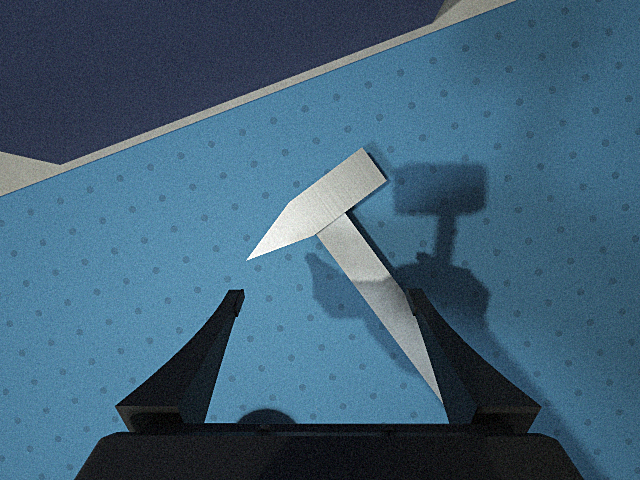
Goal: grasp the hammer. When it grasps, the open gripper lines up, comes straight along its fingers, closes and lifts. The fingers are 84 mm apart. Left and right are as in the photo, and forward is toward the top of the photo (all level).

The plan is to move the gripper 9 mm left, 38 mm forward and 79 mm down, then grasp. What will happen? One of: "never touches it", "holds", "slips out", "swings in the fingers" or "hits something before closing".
slips out
